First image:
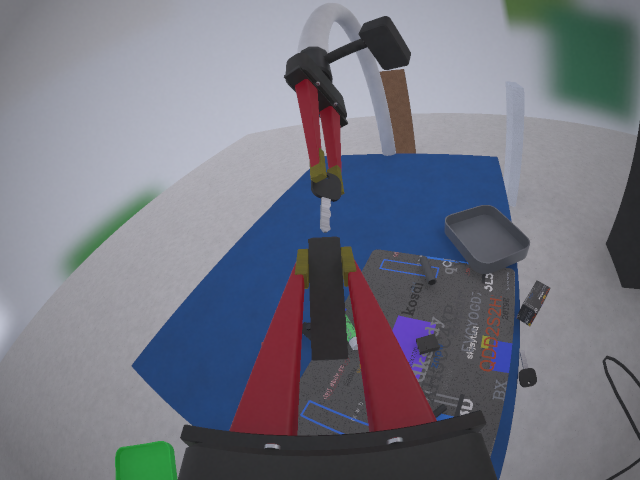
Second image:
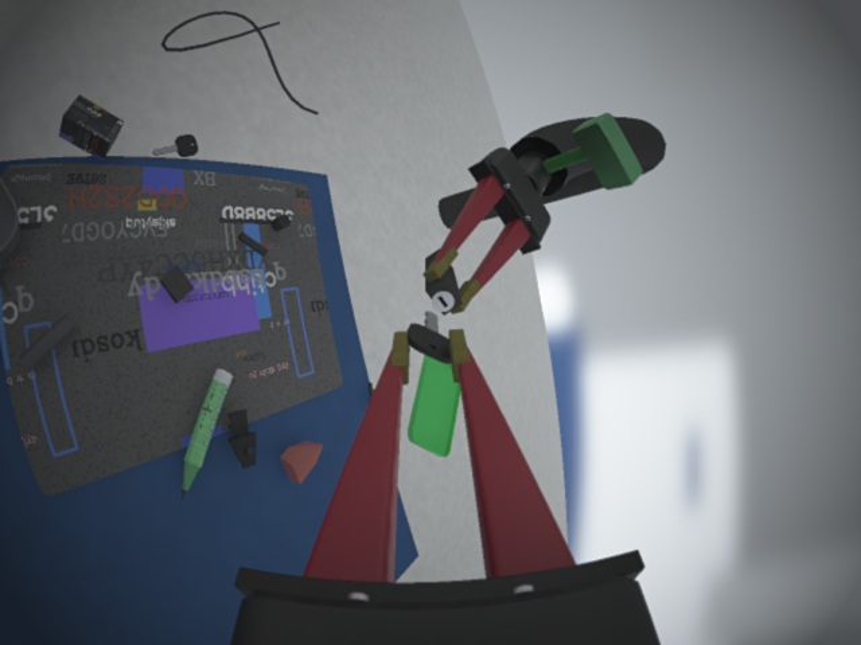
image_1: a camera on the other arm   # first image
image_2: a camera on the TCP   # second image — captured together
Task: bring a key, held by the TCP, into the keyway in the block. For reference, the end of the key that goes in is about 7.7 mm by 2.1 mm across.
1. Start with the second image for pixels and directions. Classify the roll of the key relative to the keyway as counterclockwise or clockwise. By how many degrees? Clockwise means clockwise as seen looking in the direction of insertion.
28° counterclockwise
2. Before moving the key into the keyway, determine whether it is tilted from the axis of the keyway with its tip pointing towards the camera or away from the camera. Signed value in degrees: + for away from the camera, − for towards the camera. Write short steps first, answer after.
Tip at [430, 313]
50 mm back along its center line: [431, 350]
If it were straight, that would be at [433, 357]
The difference has a component of 7.1 px towards the camera
At about 1.85 px/mm, that's 7.1 / 1.85 = 3.8 mm
Its back end leans asin(3.8 / 50) = 4° that way, so its tip points away from the camera
Answer: 4
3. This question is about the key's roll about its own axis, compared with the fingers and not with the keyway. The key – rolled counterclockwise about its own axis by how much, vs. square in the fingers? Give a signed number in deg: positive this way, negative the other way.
-30
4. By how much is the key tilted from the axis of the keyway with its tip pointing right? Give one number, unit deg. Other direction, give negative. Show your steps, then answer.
Tip at [430, 313]
50 mm back along its center line: [431, 350]
If it were straight, that would be at [433, 357]
The difference has a component of 1.1 px left
At about 2.16 px/mm, that's 1.1 / 2.16 = 0.5 mm
Its back end leans asin(0.5 / 50) = 1° that way, so its tip points right
Answer: 1
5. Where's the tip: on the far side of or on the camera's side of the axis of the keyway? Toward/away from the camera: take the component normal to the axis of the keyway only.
Far side
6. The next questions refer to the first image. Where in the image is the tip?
[325, 232]
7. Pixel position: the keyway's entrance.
[322, 242]
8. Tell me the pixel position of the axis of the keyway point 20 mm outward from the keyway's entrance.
[321, 216]
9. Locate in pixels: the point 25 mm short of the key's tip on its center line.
[326, 202]
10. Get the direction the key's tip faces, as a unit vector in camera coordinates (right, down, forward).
[-0.03, 0.90, -0.42]
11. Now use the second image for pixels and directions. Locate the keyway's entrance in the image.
[442, 301]
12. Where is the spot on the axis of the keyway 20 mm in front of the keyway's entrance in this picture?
[444, 315]
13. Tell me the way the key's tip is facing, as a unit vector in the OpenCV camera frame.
[0.00, -0.37, 0.93]
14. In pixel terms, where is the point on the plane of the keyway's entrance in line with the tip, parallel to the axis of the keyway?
[430, 305]
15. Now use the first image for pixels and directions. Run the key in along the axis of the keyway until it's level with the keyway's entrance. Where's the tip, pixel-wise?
[326, 246]
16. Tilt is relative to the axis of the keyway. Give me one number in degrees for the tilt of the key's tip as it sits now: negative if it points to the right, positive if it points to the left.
+4°
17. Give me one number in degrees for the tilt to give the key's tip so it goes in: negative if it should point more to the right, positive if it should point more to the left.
-4°
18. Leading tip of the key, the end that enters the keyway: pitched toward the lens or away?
Away
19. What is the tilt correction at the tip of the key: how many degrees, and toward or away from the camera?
2° toward the camera
